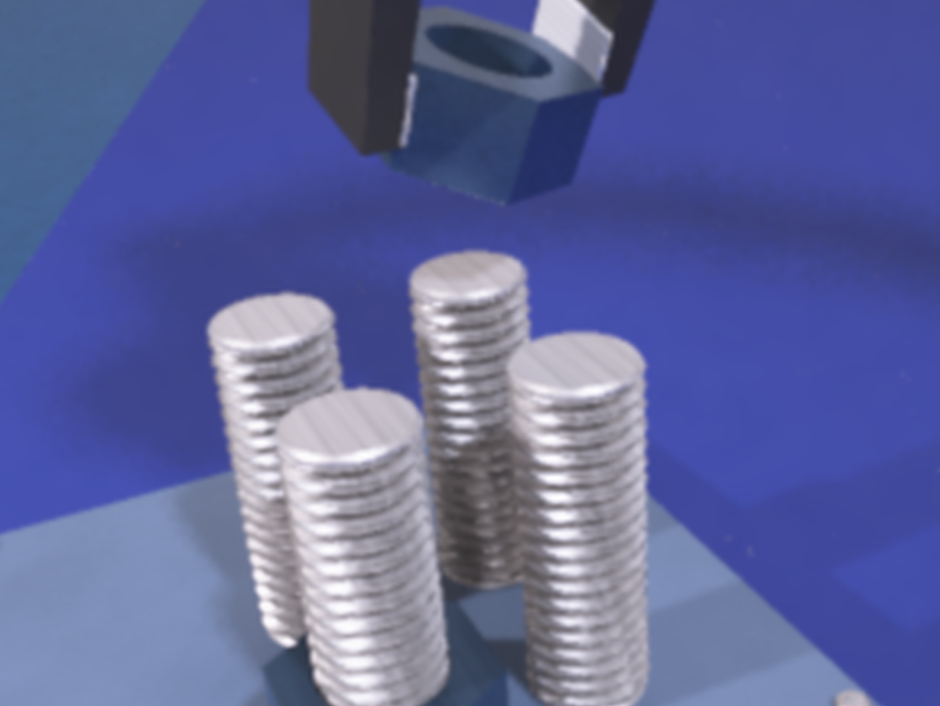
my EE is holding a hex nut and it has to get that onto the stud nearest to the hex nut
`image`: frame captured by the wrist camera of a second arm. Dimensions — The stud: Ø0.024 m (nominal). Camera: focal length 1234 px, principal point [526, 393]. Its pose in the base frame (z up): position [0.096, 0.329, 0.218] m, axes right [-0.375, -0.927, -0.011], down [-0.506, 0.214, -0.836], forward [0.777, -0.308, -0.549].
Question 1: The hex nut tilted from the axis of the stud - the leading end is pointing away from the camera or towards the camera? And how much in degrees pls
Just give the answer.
Away, 6°
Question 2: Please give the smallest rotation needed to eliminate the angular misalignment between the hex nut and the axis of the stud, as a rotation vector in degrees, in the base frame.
[-16, 11, 2]
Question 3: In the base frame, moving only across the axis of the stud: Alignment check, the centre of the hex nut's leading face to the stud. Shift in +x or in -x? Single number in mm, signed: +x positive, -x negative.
-0.3
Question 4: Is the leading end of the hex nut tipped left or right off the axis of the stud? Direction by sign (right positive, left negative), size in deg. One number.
-19
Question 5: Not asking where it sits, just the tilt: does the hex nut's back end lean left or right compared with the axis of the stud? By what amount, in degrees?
Right, 19°
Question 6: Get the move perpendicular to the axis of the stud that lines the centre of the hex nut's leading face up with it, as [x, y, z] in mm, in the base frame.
[-0.3, 1.0, 0.0]
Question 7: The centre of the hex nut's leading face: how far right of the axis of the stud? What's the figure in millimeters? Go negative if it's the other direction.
0.8
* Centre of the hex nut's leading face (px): [461, 151]
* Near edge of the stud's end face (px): [468, 293]
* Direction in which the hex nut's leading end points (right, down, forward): [-0.28, 0.81, 0.51]
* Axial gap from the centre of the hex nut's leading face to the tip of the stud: 24.8 mm
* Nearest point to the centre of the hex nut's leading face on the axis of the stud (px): [457, 152]
